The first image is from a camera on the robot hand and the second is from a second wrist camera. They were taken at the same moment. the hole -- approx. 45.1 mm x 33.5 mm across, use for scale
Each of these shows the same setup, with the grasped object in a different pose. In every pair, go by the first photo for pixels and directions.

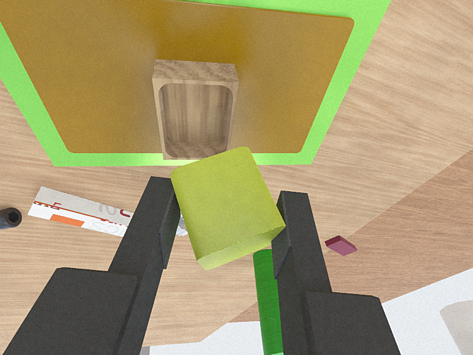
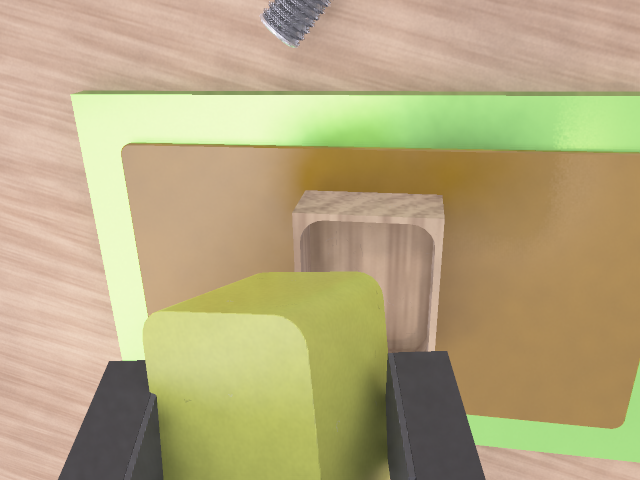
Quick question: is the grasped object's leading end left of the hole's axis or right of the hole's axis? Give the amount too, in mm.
6.2 mm right
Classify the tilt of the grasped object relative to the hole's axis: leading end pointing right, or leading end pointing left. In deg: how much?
15° left
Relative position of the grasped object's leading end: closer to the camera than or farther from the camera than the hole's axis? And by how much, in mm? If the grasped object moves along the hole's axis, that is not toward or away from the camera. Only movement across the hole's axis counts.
2.8 mm farther
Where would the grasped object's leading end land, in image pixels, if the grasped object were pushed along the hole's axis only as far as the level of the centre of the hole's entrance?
(209, 129)

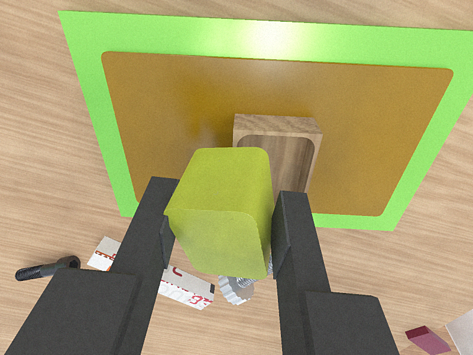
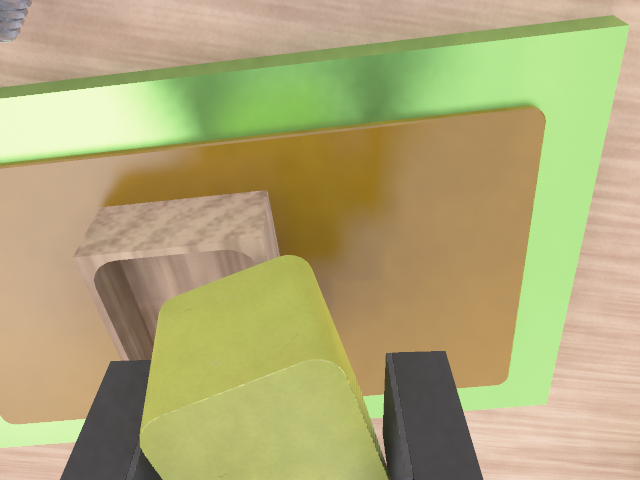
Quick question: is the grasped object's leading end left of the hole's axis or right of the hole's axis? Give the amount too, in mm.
15.4 mm left
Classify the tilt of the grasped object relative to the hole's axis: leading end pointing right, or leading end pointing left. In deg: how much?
10° right
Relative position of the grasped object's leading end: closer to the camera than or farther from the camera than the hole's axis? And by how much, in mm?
2.5 mm closer
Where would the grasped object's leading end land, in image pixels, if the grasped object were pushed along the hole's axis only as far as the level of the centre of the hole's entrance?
(237, 176)

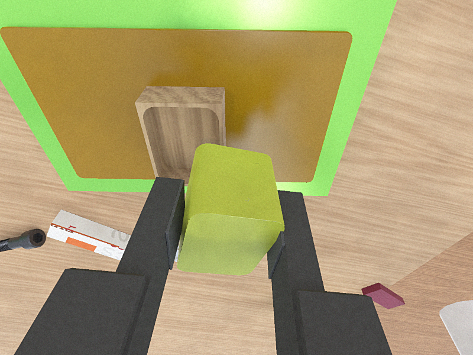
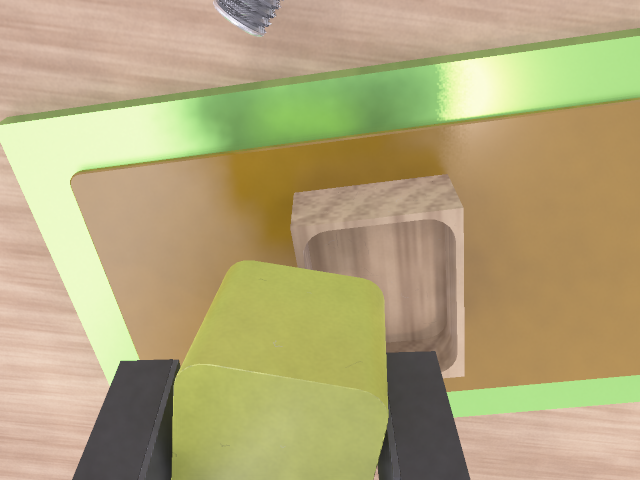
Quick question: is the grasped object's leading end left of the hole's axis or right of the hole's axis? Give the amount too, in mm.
20.3 mm right
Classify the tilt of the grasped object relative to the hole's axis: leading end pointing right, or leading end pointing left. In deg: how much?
5° left
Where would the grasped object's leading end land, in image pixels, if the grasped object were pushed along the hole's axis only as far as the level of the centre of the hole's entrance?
(226, 157)

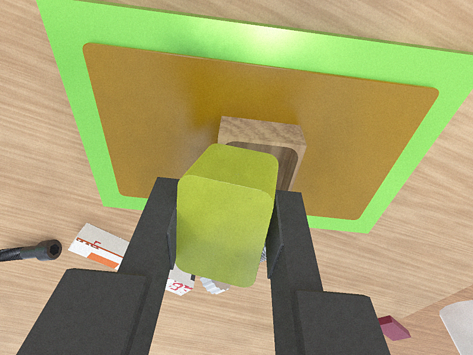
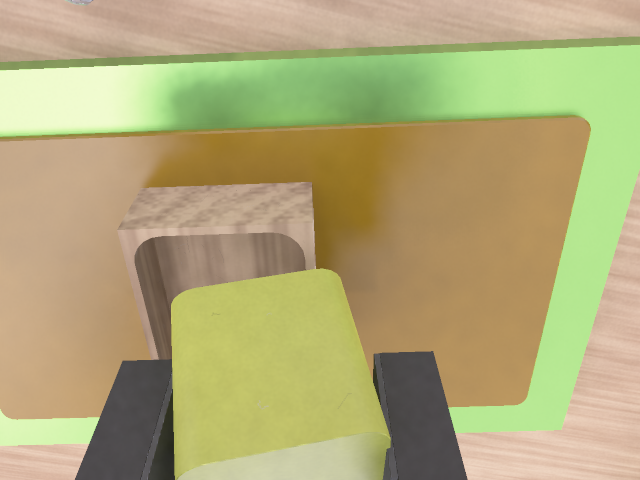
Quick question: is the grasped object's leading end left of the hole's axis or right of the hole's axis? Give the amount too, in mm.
7.8 mm left
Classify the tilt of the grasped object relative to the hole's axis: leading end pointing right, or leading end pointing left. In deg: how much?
9° right
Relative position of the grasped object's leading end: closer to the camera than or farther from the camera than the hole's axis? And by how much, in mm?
1.3 mm closer
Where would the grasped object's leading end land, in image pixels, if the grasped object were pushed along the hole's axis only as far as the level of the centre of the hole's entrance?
(237, 182)

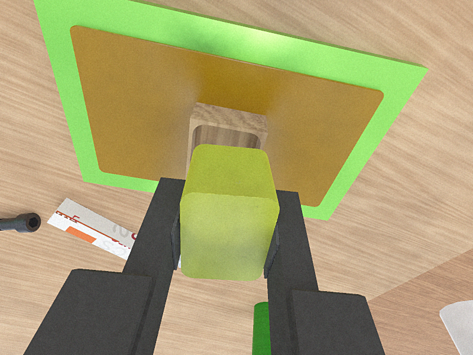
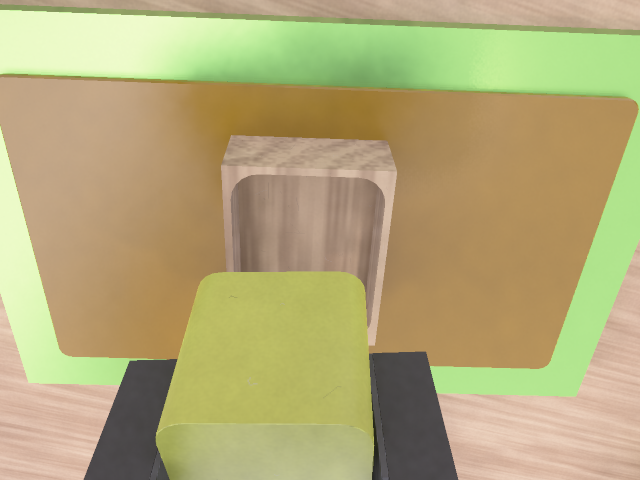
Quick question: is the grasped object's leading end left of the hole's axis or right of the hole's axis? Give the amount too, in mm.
3.8 mm right
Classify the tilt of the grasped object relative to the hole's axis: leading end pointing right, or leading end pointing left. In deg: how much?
2° left
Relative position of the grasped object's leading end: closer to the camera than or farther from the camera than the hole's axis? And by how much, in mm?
5.6 mm closer
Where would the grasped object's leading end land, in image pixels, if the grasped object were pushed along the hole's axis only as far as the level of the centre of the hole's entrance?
(230, 158)
